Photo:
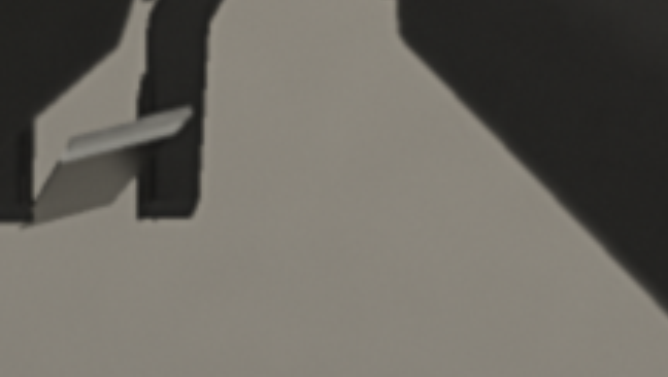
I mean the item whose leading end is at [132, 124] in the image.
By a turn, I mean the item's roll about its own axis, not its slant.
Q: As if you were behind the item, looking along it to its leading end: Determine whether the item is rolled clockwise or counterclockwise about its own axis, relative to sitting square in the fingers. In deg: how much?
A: 16° clockwise

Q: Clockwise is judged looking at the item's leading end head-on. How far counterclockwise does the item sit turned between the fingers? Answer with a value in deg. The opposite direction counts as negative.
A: 16

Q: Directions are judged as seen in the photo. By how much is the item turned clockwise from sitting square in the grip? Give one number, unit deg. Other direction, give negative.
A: -16
